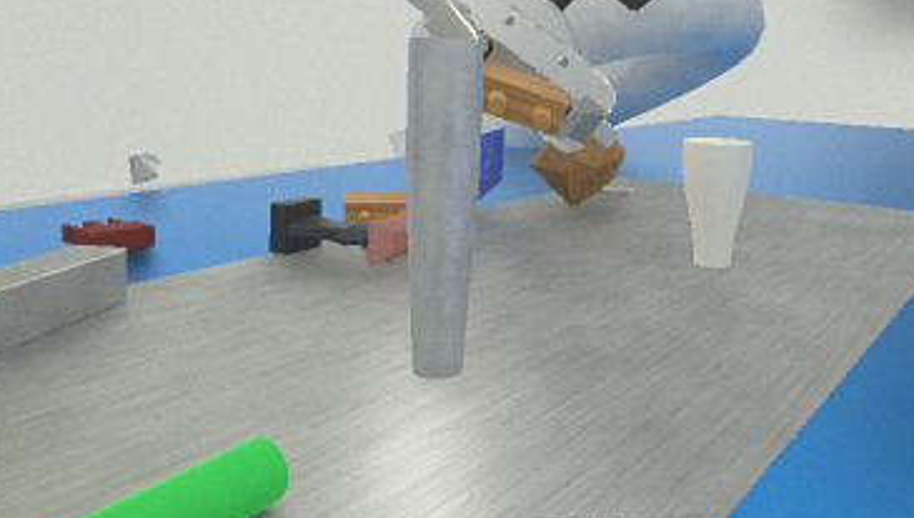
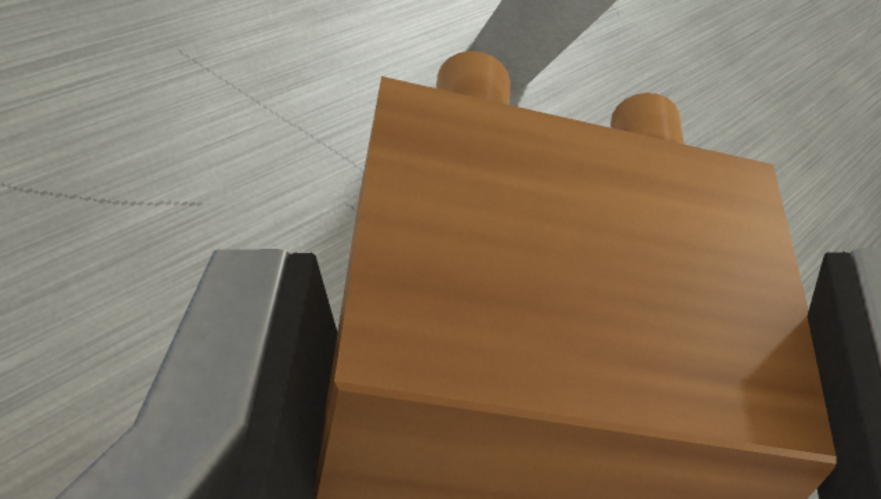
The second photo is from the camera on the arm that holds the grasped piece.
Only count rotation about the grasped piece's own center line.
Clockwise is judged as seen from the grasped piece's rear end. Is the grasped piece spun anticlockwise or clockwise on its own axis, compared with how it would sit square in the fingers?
Clockwise
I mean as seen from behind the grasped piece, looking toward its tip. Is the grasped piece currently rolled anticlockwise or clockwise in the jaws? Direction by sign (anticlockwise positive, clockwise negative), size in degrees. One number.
-17
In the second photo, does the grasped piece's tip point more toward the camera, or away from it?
Away
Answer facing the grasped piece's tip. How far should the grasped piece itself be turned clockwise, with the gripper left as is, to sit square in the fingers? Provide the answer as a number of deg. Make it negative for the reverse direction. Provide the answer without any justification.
17
